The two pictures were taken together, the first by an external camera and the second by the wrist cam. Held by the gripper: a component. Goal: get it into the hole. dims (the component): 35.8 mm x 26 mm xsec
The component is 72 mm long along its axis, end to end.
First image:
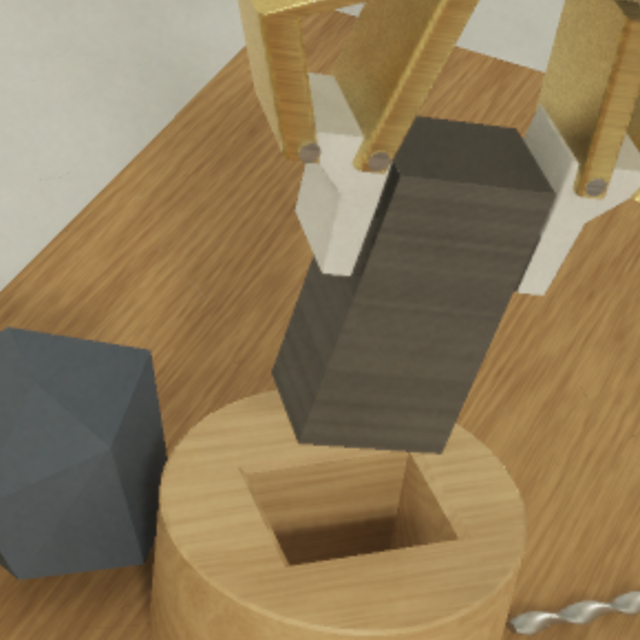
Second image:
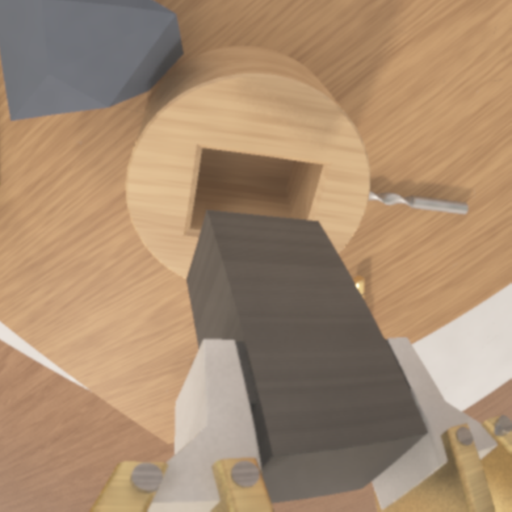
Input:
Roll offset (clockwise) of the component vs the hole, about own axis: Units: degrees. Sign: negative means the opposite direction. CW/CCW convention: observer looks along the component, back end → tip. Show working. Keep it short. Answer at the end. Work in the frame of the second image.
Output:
Across its tip, its midline runs from [195, 246] to [303, 254]
Matched to the hole, that would run from [194, 250] to [305, 250]
So it's rolled about 5° clockwise
So: +5
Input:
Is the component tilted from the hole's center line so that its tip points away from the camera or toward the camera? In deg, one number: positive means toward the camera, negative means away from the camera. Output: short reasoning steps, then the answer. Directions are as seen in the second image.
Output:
If it were straight, the component would be seen about 38° from end-on
It's seen about 43° from end-on
Its back end leans 43 - 38 = 5° away from the camera, so its tip points toward the camera
So: +5
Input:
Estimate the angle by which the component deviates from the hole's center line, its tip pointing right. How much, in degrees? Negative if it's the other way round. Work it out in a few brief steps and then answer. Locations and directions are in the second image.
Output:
Tip at [252, 250]
50 mm back along its center line: [301, 390]
If it were straight, that would be at [262, 388]
The difference has a component of 39.4 px right
At about 4.46 px/mm, that's 39.4 / 4.46 = 8.8 mm
Its back end leans asin(8.8 / 50) = 10° that way, so its tip points left
So: -10
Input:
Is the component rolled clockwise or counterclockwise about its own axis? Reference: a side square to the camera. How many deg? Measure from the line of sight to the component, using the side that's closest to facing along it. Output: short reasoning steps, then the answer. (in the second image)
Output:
Across its tip, its midline runs from [195, 246] to [303, 254]
Square to the camera, that would run from [197, 272] to [306, 227]
So it's rolled about 34° clockwise
So: Clockwise, 34°
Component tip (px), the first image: [355, 413]
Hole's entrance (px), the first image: [352, 500]
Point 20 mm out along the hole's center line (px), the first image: [362, 437]
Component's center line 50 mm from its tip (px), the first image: [426, 236]
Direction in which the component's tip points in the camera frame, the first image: [-0.24, 0.74, 0.63]
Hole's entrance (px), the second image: [255, 201]
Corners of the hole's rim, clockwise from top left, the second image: [201, 149], [324, 167], [300, 246], [189, 231]
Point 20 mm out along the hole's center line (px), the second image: [260, 233]
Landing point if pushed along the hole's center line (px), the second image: [246, 201]
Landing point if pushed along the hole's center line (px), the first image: [340, 503]
